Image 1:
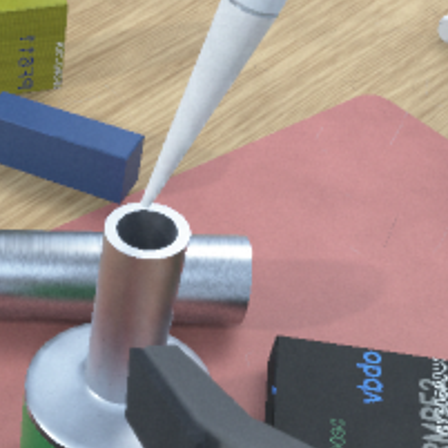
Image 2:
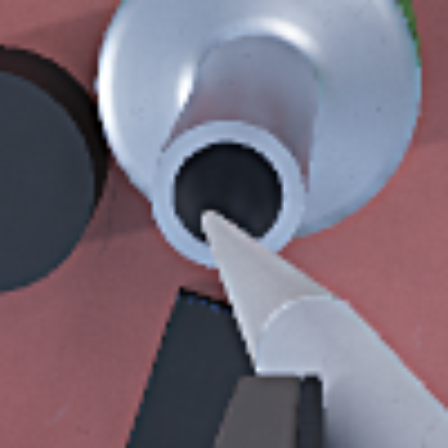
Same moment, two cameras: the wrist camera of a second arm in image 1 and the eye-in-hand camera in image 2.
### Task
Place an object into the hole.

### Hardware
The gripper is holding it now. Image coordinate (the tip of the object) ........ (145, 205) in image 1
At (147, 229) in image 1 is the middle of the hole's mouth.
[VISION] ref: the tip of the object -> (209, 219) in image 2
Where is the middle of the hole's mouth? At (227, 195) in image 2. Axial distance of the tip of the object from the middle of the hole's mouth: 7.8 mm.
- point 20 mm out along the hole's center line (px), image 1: (159, 159)
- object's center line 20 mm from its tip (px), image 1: (183, 131)
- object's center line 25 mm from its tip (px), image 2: (254, 277)
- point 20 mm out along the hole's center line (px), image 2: (212, 247)
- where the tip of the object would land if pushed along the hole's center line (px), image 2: (215, 200)
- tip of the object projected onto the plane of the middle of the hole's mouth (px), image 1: (140, 231)
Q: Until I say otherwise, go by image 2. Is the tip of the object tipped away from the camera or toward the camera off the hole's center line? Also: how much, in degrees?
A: away, 8°
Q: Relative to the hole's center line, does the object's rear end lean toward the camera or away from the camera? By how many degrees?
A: toward, 8°
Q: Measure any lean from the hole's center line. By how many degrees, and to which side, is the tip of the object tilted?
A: 15° to the left
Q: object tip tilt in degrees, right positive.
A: -15
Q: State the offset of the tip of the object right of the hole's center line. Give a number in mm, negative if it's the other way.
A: -1.3
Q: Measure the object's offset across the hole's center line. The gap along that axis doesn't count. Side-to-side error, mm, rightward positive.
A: -1.3 mm
